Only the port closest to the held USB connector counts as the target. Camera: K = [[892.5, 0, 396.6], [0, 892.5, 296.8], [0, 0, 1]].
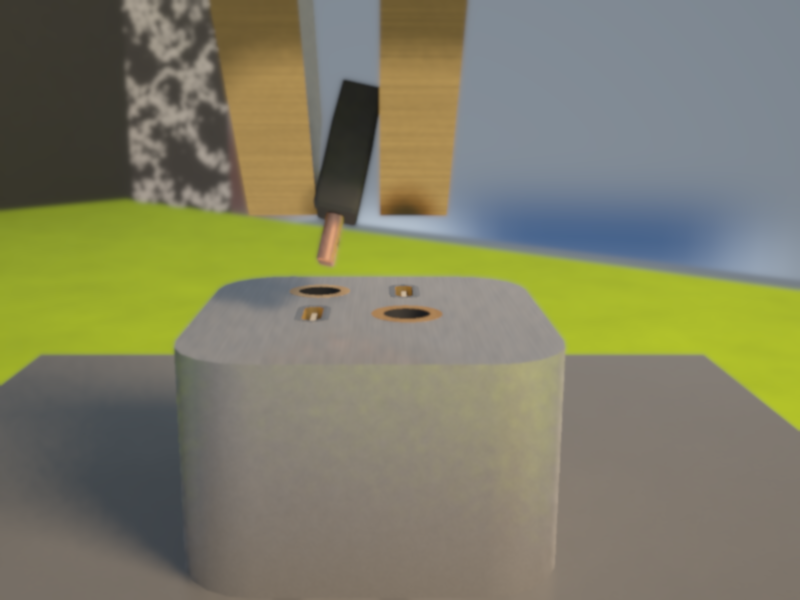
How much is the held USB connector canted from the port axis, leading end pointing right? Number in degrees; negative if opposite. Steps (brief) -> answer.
Leading end at [325, 263]
20 mm back along its center line: [354, 129]
If it were straight, that would be at [323, 121]
The difference has a component of 32.0 px right
At about 7.05 px/mm, that's 32.0 / 7.05 = 4.5 mm
Its rear end leans asin(4.5 / 20) = 13° that way, so its leading end points left
So: -13
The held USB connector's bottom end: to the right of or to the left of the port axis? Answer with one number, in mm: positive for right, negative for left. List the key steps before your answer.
Leading end at [325, 263], port at [312, 313]
Gap along the axis ≈ 7.8 mm
Pushed straight in, it lands at [325, 316]
Its miss has a component of 12.7 px right
Scale that way ≈ 6.85 px/mm
Offset = 12.7 / 6.85 = 1.9 mm
So: 1.9
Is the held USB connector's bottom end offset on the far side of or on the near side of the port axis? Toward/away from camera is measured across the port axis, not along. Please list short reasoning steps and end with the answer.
Leading end at [325, 263], port at [312, 313]
Gap along the axis ≈ 7.8 mm
Pushed straight in, it lands at [325, 316]
Its miss has a component of 3.0 px to the near side
Scale that way ≈ 1.63 px/mm
Offset = 3.0 / 1.63 = 1.8 mm
So: near side
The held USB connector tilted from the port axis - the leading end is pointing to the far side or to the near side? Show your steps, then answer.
If it were straight, the held USB connector would be seen about 79° from end-on
It's seen about 95° from end-on
Its rear end leans 95 - 79 = 16° to the far side, so its leading end points to the near side
So: near side
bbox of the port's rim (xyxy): [301, 306, 323, 320]
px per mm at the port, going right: 6.8
